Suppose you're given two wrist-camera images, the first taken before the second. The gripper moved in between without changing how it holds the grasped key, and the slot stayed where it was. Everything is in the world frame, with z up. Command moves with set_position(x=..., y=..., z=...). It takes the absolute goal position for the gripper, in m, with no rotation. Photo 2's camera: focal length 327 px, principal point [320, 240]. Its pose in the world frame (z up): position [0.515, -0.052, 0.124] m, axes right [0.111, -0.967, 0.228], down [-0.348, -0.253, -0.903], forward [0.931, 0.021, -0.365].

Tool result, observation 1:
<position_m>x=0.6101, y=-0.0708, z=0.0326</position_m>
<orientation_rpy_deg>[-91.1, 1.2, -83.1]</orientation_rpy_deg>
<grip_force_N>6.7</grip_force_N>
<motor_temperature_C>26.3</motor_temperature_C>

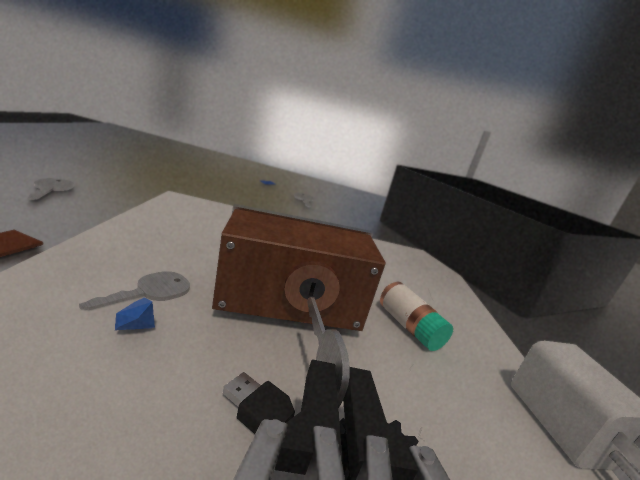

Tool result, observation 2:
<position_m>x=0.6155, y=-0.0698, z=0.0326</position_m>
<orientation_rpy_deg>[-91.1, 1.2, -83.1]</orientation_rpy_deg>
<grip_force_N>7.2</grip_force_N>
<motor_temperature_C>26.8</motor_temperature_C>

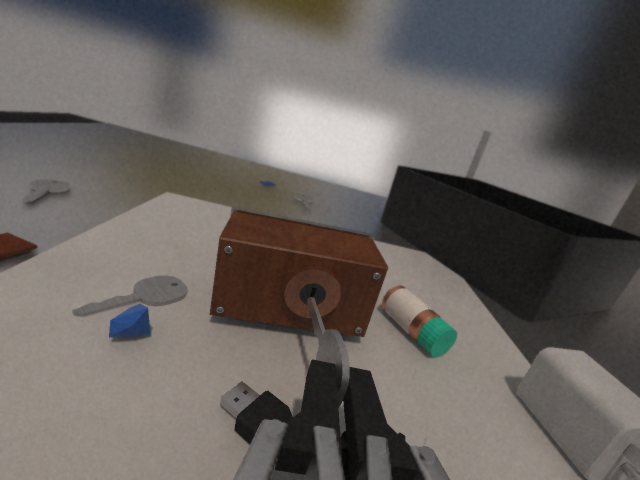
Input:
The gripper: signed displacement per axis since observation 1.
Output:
x=0.0054, y=0.0010, z=0.0000
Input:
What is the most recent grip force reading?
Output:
7.2 N
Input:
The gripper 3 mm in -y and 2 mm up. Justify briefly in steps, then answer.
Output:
Now at x=0.6155, y=-0.0698, z=0.0326
Move by x=0.0000, y=-0.0030, z=0.0020
x: 0.6155 + 0.0000 = 0.6155
y: -0.0698 - 0.0030 = -0.0728
z: 0.0326 + 0.0020 = 0.0346
Answer: set_position(x=0.6155, y=-0.0728, z=0.0346)
